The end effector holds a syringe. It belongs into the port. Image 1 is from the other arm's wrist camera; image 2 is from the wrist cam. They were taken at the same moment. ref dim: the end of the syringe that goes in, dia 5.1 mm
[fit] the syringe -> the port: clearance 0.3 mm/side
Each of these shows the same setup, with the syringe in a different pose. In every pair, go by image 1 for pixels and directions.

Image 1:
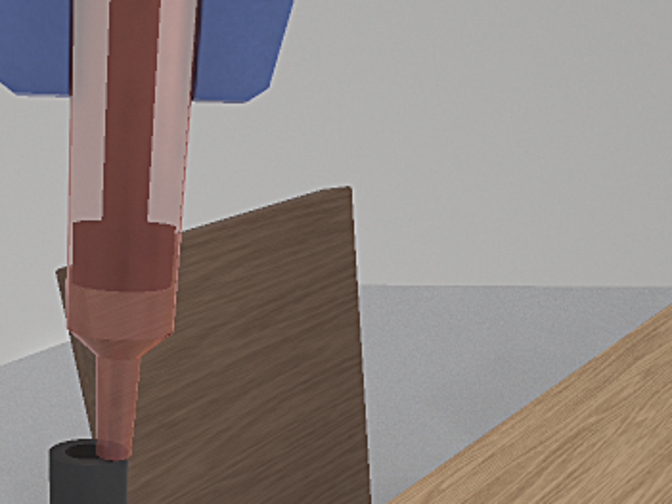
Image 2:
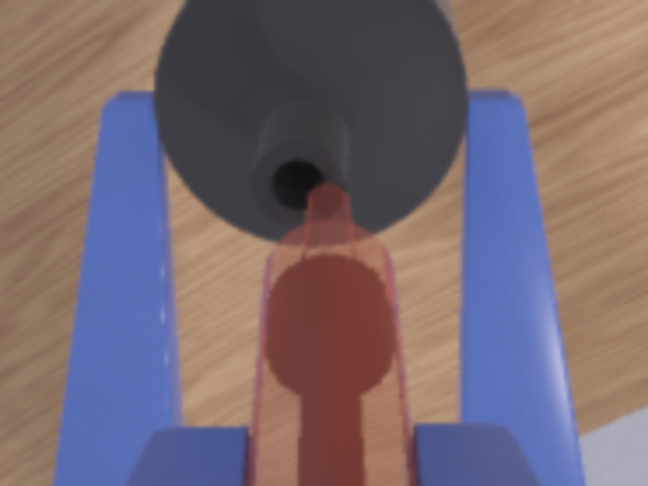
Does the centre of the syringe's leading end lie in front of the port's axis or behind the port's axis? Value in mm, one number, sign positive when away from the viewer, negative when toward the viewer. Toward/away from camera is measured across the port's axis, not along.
-1.6
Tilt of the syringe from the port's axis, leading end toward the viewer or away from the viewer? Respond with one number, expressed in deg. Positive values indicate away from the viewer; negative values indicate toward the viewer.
3
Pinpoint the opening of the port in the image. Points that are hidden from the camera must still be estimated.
(88,451)

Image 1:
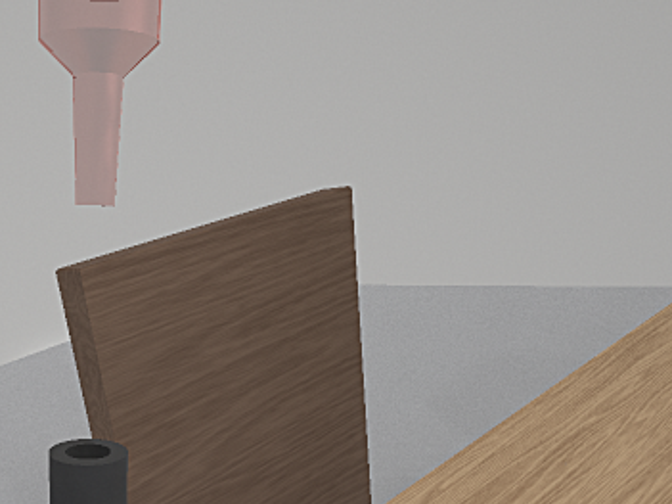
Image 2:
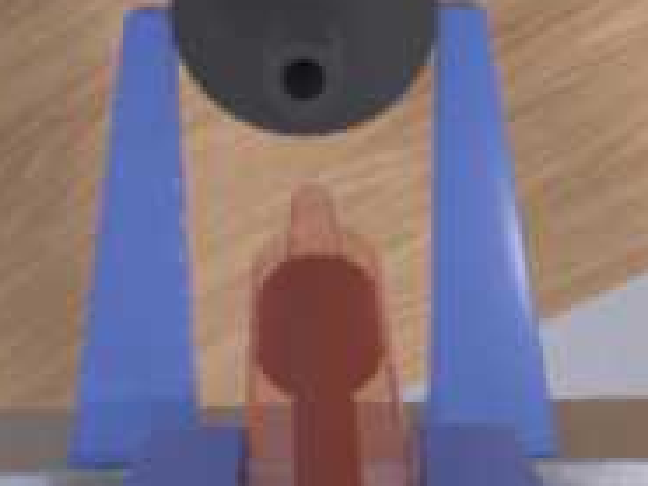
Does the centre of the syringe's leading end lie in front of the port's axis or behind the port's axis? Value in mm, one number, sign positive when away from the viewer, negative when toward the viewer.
-1.9
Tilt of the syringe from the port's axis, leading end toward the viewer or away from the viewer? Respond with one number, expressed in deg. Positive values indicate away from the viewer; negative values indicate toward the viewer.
0
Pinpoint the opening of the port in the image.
(88,451)

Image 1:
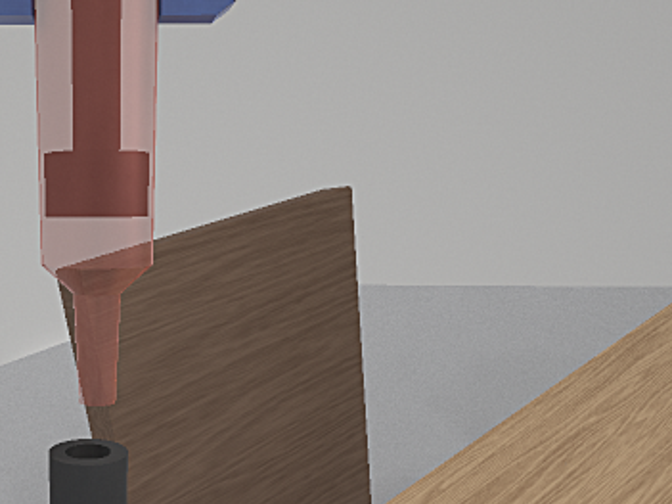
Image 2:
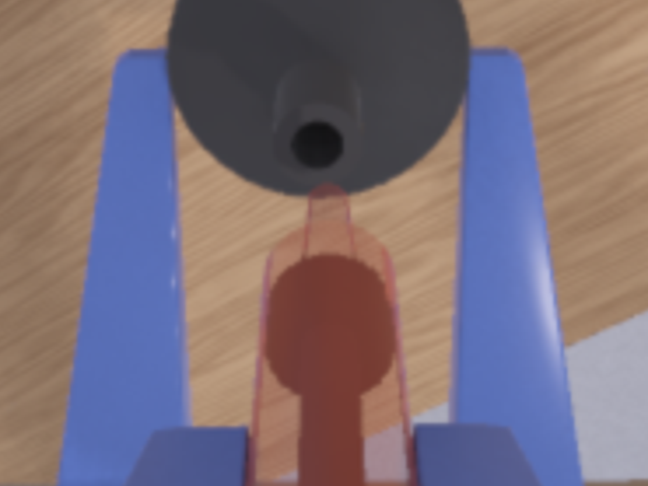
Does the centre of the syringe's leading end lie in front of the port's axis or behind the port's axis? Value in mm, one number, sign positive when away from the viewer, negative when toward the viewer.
-3.0
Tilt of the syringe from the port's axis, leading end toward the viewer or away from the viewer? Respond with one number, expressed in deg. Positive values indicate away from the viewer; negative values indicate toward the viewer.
0
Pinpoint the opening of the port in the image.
(88,451)

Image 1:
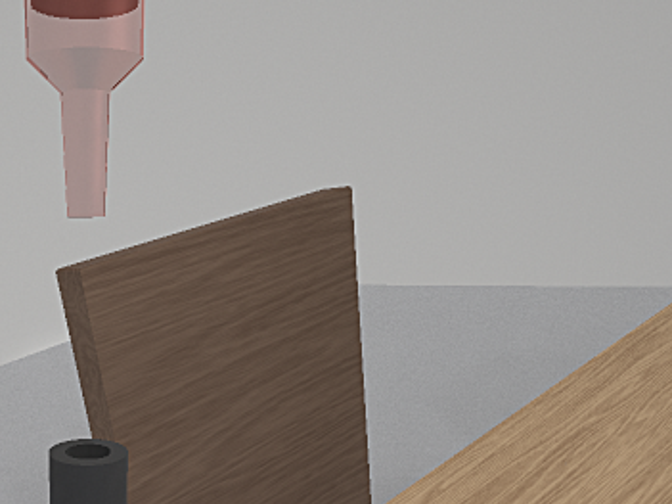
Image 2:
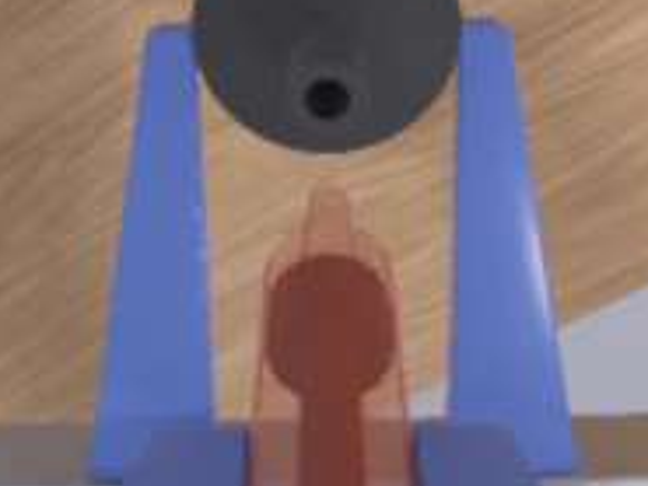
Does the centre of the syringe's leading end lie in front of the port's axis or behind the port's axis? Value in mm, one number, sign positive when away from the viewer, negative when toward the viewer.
0.0
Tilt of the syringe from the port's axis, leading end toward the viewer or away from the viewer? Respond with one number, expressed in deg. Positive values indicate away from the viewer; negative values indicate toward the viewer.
0
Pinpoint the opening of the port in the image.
(88,451)
